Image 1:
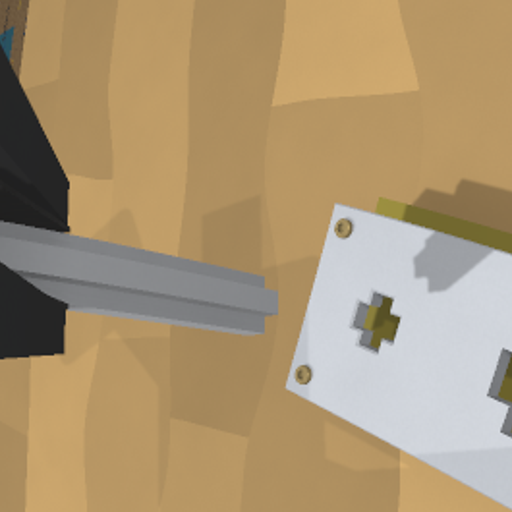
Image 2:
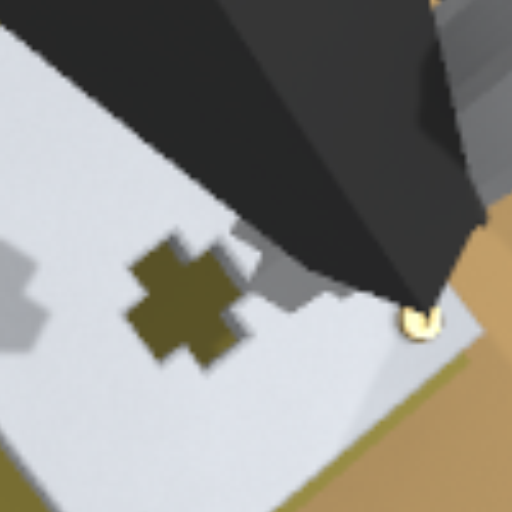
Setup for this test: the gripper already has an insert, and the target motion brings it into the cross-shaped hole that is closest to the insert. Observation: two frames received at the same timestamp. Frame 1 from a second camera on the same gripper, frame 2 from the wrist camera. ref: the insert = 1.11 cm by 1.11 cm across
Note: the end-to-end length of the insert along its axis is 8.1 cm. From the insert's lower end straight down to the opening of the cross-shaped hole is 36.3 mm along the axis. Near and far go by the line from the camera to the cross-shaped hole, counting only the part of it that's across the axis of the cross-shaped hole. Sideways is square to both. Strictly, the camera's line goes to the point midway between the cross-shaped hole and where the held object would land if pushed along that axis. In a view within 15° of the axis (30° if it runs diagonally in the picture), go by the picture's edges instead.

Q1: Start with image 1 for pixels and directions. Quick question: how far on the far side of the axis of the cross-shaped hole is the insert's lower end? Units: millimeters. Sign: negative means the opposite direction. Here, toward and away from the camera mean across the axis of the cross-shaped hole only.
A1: 0.1

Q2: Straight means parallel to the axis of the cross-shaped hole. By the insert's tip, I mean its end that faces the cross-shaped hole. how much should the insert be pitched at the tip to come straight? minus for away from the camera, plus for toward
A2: +4°

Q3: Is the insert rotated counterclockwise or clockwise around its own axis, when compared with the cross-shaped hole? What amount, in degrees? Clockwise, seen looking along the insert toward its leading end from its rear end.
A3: 23 degrees counterclockwise

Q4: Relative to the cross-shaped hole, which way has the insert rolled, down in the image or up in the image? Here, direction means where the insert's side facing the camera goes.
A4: Up

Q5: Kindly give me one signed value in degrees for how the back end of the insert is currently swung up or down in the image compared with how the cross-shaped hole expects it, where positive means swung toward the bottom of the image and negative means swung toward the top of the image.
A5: -3°

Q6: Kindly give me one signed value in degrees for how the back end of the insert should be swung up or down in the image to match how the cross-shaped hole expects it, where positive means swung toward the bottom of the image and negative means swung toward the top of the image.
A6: +3°

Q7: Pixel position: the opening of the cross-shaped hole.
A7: (374, 321)

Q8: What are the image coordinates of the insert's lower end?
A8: (257, 306)

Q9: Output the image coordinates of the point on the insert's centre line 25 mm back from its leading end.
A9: (160, 288)

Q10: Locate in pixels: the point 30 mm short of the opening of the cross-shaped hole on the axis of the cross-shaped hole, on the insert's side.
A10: (281, 309)

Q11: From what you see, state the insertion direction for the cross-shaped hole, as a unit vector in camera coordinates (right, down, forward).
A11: [0.76, -0.02, 0.65]

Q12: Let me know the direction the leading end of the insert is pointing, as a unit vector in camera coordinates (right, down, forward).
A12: [0.71, 0.01, 0.71]

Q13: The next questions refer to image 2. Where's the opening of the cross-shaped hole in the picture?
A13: (190, 301)

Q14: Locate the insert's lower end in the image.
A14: (296, 245)

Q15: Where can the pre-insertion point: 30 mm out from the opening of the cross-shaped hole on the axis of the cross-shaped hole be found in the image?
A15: (274, 255)

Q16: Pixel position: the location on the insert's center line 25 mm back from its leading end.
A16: (369, 186)

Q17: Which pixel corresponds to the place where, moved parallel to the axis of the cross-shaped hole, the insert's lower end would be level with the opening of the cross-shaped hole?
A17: (190, 302)

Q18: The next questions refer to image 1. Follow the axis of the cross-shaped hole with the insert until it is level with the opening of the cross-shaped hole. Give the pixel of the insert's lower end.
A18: (374, 321)
